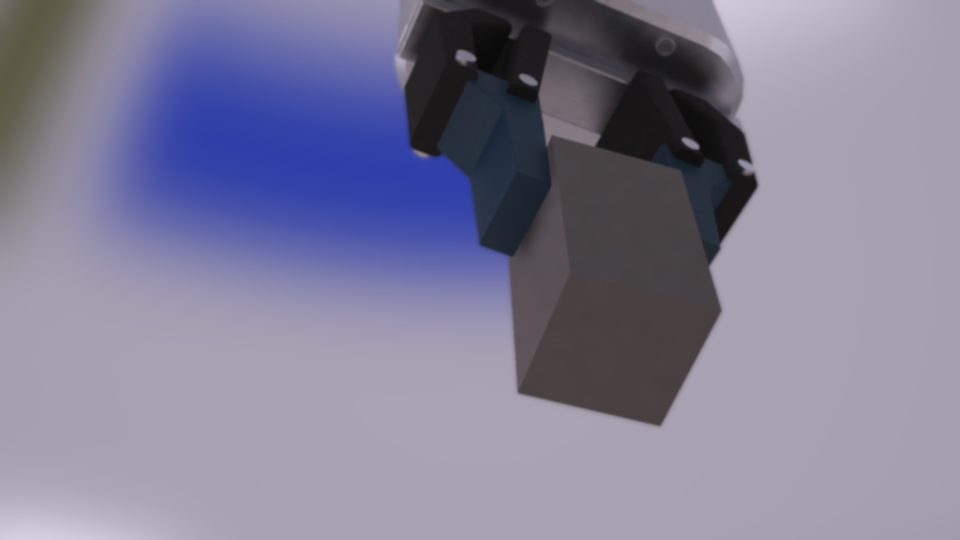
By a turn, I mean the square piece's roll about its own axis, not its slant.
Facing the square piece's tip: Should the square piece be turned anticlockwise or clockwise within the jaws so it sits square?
Clockwise
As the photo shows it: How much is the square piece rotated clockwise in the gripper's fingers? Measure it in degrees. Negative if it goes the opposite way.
-6
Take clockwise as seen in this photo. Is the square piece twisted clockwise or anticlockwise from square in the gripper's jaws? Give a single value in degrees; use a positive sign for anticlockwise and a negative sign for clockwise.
6
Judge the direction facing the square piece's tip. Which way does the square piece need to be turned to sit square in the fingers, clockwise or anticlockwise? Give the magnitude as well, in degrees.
Clockwise, 6 deg
